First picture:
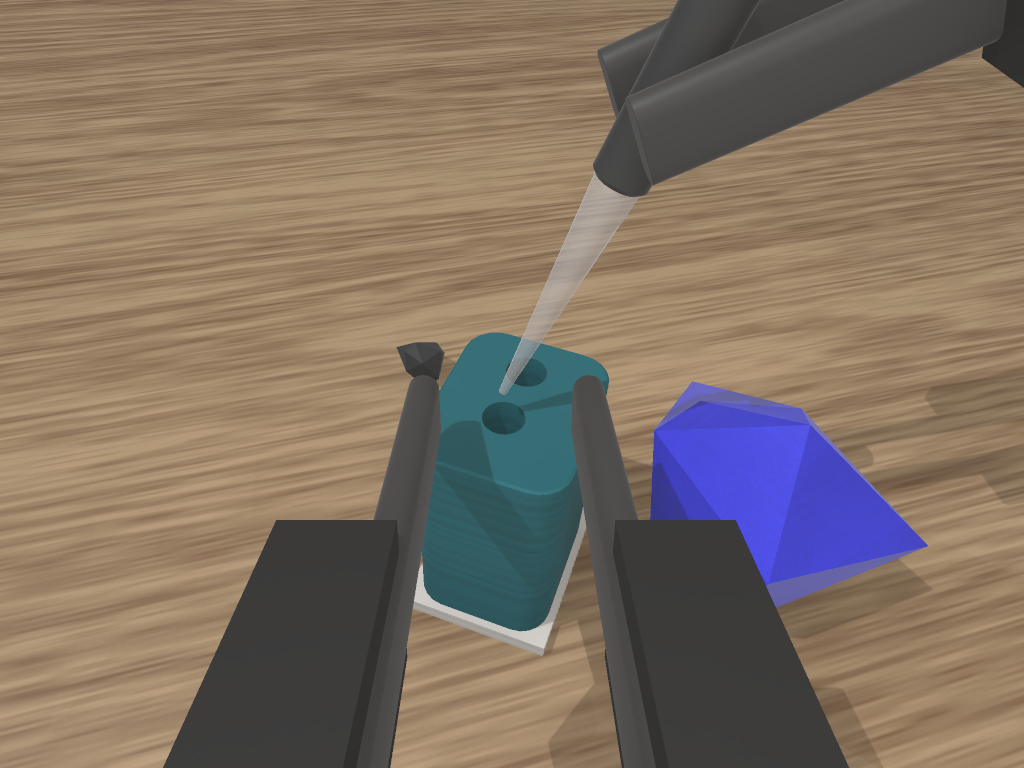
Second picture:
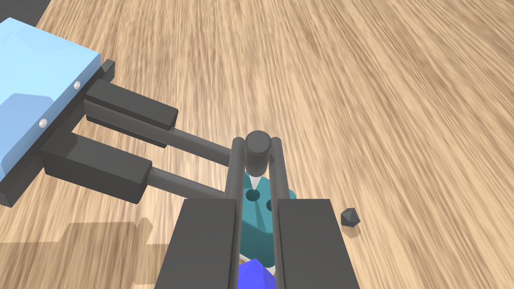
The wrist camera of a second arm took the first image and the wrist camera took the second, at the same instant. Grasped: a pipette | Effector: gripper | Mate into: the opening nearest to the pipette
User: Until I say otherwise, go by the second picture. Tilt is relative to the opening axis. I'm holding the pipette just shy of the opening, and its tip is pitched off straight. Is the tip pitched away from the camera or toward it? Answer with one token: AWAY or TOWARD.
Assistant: AWAY
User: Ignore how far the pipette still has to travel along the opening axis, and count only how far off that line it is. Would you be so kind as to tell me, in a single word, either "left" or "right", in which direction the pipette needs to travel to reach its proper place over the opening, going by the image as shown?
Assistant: left
